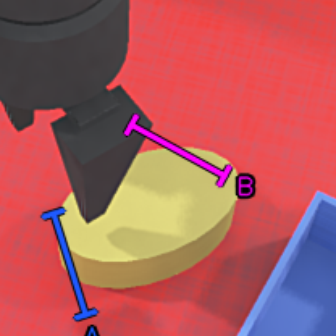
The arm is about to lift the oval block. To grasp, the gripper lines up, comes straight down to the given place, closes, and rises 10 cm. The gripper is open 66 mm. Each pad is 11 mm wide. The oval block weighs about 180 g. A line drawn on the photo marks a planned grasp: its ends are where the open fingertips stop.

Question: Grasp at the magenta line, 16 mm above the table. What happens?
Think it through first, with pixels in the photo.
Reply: Open fingertips: [131, 124] and [224, 175]
Way in: a finger hits the oval block at [231, 168].
Answer: A finger hits the oval block on the way in.
